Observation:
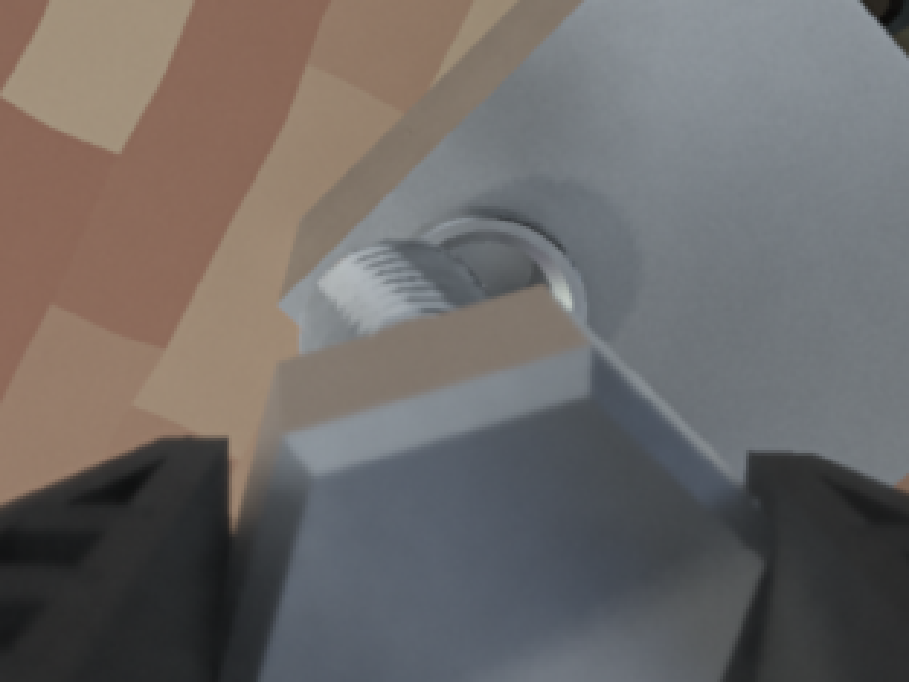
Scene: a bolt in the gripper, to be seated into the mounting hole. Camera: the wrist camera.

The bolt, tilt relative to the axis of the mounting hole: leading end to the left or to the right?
left

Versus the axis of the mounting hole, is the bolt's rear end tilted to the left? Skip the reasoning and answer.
no

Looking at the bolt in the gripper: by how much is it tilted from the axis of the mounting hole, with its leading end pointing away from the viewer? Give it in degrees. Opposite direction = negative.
-1

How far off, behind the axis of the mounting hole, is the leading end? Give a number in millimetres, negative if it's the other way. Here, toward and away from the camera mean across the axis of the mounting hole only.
-14.4

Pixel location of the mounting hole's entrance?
(484, 316)

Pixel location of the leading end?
(397, 331)

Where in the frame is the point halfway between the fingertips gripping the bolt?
(483, 554)

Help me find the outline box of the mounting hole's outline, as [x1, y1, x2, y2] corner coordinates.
[410, 245, 557, 385]

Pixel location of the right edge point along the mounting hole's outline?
(557, 306)

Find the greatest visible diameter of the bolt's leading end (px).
180 px

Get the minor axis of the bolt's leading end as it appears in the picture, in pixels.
169 px

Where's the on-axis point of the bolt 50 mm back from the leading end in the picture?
(486, 578)

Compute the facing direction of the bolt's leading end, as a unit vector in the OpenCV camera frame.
[-0.13, -0.30, 0.95]

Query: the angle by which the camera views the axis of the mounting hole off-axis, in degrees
18 deg

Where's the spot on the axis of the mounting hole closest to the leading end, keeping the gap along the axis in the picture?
(515, 448)

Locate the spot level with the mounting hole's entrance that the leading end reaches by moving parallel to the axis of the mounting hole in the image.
(394, 225)
